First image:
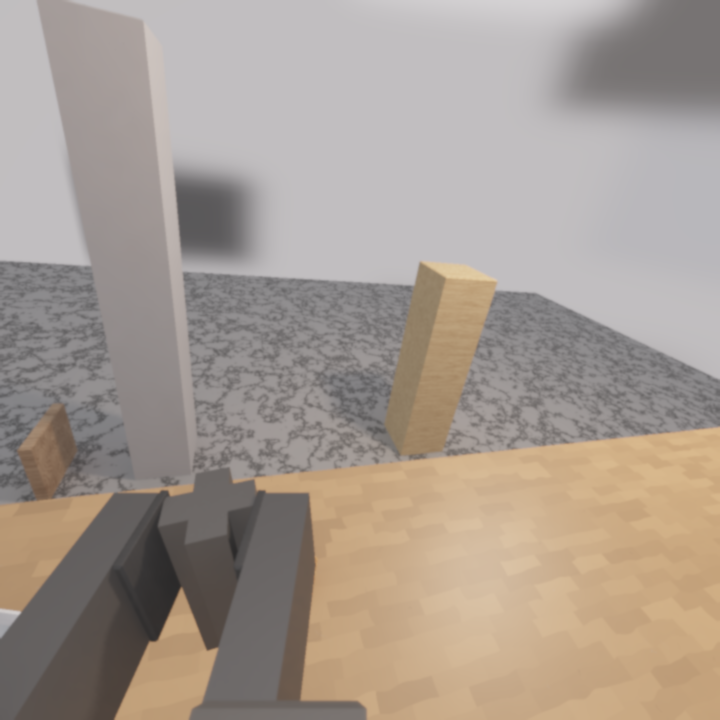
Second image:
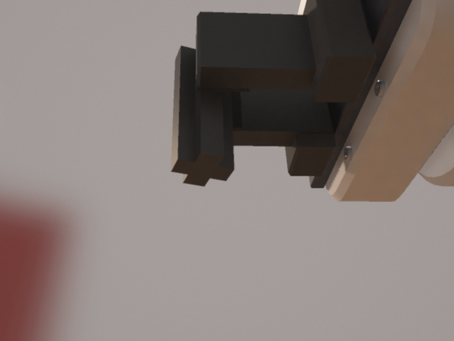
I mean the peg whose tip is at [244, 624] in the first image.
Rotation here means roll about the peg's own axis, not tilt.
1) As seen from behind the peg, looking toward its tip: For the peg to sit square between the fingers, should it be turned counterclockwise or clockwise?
clockwise
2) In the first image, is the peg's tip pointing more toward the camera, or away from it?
away
